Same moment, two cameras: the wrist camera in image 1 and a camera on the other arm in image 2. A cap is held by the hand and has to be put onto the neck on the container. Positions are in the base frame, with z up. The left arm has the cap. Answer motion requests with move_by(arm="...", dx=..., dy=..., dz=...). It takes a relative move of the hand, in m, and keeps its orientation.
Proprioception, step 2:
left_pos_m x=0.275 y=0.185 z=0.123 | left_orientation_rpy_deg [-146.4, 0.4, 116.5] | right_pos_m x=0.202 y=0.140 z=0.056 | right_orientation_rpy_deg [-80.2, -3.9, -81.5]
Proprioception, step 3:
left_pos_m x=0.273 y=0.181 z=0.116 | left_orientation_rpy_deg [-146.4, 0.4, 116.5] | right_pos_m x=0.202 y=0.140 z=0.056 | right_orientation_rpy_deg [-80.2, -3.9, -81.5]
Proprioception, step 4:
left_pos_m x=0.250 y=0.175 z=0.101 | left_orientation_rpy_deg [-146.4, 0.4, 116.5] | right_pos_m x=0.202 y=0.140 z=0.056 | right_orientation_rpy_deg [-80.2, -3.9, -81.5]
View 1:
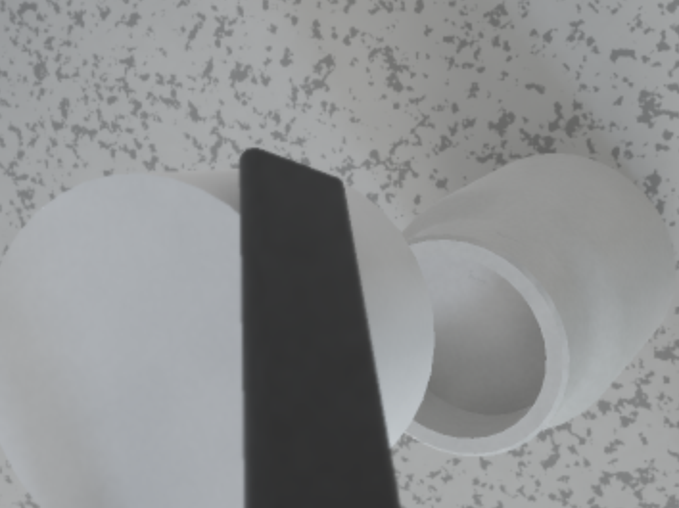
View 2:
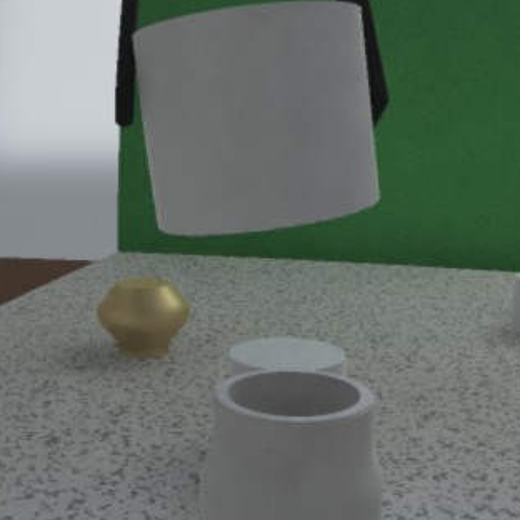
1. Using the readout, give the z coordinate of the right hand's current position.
0.056

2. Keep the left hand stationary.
move_by(arm="left", dx=0.000, dy=0.000, dz=0.000)
